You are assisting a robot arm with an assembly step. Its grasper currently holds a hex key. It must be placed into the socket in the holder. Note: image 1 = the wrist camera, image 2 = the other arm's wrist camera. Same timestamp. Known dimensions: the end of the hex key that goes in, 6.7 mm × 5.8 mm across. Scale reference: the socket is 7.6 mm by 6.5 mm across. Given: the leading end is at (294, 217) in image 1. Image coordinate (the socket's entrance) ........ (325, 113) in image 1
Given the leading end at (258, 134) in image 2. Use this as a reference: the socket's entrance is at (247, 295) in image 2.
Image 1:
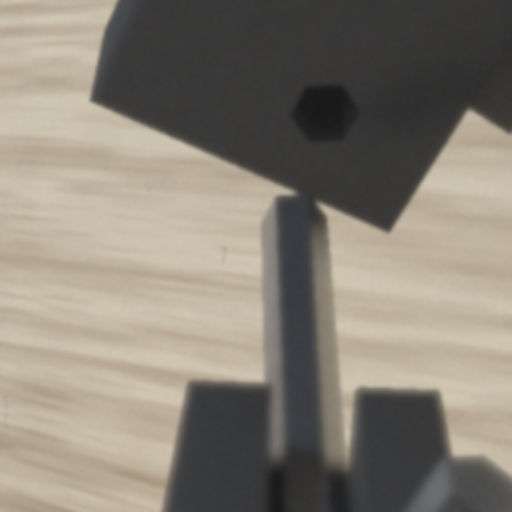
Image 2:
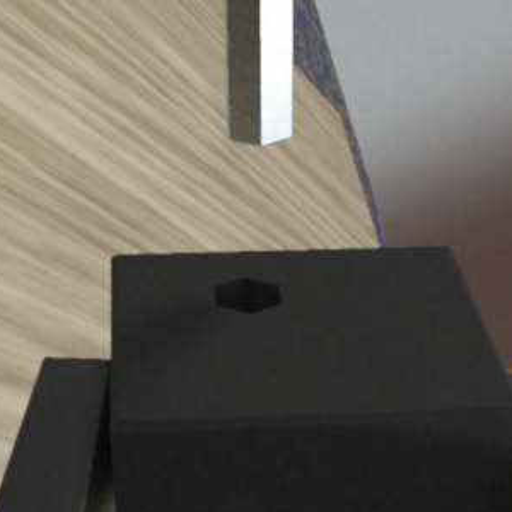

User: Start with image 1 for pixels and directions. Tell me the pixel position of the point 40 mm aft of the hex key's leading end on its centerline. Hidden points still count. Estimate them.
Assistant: (306, 473)
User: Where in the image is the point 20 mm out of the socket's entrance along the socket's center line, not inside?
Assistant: (325, 216)
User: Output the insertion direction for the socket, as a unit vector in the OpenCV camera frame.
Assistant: [0.02, -0.69, 0.72]
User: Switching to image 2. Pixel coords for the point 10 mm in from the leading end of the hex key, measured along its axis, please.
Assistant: (257, 30)
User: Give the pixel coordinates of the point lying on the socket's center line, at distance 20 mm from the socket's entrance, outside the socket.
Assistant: (249, 99)
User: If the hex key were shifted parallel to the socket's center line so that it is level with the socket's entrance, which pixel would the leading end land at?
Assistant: (256, 274)
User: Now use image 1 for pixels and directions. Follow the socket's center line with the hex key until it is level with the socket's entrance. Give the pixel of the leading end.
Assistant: (295, 141)
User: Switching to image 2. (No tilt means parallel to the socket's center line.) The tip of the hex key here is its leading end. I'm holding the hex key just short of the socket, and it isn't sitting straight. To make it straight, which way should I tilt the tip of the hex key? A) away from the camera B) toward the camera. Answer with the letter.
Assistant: B
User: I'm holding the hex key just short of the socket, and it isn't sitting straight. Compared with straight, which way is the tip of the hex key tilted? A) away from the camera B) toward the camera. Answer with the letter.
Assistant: A
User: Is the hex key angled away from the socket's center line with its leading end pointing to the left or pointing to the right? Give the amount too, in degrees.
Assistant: right, 1 degree
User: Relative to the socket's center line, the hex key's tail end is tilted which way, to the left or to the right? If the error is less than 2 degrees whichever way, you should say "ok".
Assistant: ok
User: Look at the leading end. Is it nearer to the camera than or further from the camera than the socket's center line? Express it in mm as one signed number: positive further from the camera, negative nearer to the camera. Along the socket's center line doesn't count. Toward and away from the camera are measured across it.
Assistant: 4.5
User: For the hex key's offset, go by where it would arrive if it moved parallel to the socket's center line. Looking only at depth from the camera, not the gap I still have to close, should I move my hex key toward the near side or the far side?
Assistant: Toward the near side.
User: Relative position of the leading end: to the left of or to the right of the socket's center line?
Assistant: right
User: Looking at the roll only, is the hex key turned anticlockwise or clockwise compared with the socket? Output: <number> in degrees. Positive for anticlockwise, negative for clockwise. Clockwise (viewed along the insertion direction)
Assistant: 1
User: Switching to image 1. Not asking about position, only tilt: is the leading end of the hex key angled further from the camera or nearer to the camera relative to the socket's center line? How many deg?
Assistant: further, 1 degree
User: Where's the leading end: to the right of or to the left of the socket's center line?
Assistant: left
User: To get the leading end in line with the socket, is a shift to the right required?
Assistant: yes
